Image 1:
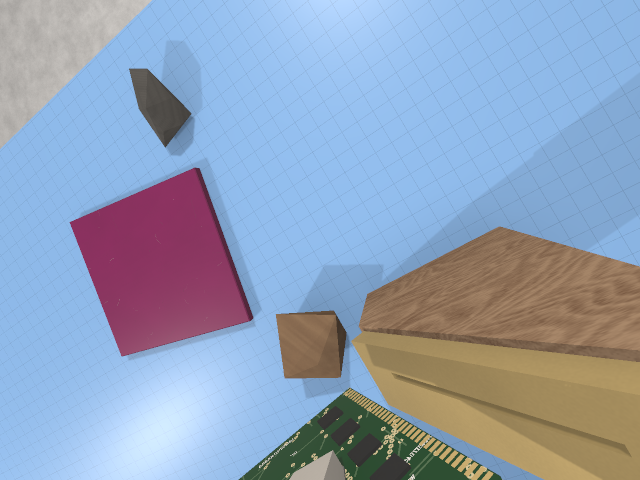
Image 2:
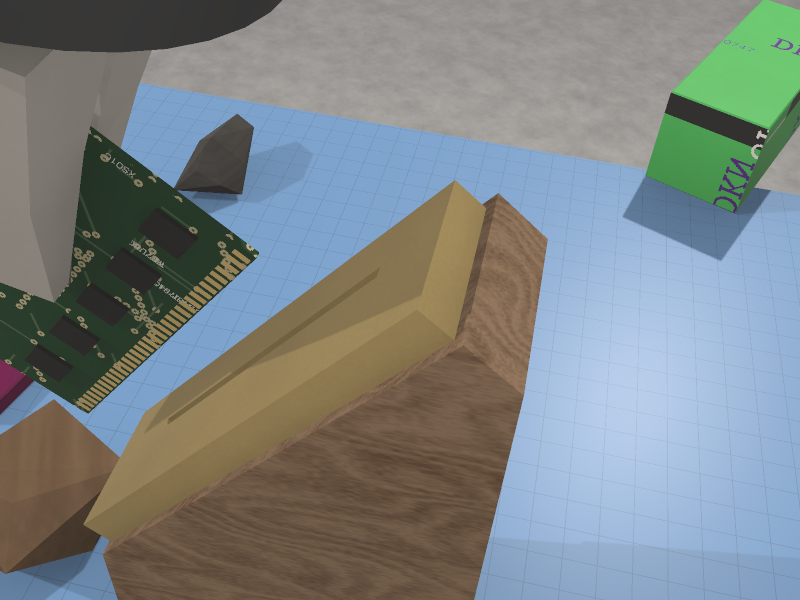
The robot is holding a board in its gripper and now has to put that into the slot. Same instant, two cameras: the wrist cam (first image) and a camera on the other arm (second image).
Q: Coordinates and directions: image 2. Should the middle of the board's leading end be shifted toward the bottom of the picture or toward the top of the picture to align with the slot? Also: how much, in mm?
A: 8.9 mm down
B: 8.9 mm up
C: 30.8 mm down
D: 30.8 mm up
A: B

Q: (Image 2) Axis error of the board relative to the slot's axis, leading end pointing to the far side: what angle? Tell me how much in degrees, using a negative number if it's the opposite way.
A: -2

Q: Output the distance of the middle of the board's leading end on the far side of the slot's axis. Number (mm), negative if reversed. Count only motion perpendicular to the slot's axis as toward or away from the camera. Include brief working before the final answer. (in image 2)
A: Image 2: leading end at (163, 343), slot at (258, 357)
Image 1: leading end at (400, 418), slot at (466, 399)
Let g be the gap along the axis, d the offset away from image 2's camera, and s the offset downward in image 2
s ≈ 8.9 mm
In image 2 it looks 17.2 mm out along the axis: 0.96 g + 0.27 d - 0.01 s = 17.2
In image 1 it looks -9.2 mm across the axis (right is positive): -0.97 d + 0.24 s = -9.2
Solving: g = 14.7 mm, d = 11.7 mm
Final answer: 11.7

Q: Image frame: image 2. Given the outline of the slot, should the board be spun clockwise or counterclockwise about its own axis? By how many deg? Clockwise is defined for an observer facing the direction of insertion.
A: 0°

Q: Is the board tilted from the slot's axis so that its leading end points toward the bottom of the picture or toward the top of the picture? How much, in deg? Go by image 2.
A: 1° up

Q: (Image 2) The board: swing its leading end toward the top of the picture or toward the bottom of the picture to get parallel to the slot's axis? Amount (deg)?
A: 1° down
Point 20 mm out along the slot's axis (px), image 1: (419, 450)
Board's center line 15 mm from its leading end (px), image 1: (363, 453)
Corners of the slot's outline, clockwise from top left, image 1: (391, 372), (620, 443), (628, 456), (395, 378)
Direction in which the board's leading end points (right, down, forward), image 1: [0.80, -0.47, 0.37]
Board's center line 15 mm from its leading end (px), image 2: (100, 301)
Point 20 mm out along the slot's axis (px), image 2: (177, 297)
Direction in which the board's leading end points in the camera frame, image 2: [0.75, 0.58, 0.32]
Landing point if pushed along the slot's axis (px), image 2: (220, 383)
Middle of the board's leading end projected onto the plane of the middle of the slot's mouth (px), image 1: (431, 387)
